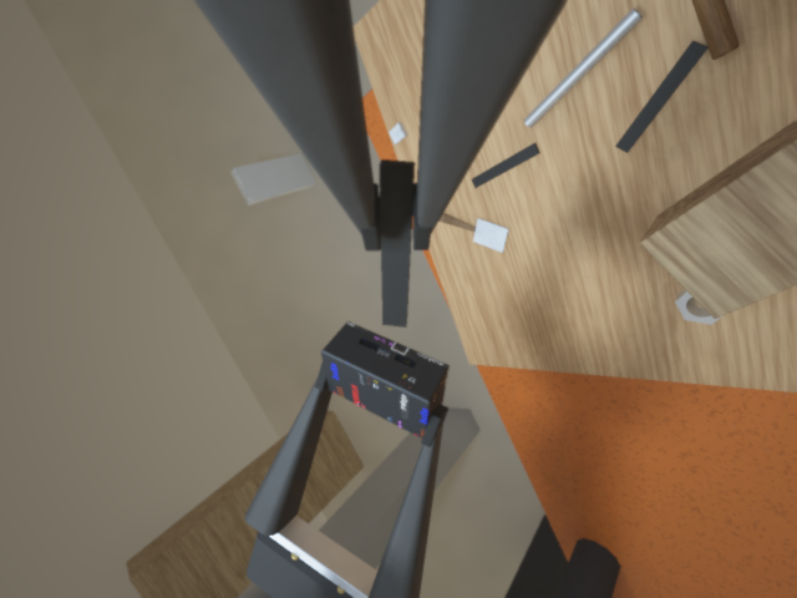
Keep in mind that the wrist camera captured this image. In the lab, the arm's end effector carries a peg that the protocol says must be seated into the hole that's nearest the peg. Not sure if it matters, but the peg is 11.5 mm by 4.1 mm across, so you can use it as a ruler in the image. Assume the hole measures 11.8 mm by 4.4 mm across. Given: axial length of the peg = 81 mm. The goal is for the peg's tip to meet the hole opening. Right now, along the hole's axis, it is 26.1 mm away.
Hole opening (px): x=405, y=360
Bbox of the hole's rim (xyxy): [393, 353, 417, 368]
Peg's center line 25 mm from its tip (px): x=395, y=285
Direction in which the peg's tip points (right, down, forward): [-0.02, 0.71, 0.70]
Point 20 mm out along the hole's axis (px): x=406, y=336
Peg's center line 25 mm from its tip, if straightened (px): x=395, y=285
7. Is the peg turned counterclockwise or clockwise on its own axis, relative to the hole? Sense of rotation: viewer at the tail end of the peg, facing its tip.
Counterclockwise
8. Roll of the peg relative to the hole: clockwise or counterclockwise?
Counterclockwise
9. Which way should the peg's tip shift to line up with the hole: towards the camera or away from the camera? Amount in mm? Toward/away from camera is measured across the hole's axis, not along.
2.9 mm towards
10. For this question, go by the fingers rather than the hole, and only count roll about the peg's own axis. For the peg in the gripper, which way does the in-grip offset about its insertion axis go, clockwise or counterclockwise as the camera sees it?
clockwise
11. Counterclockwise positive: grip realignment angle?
+8°
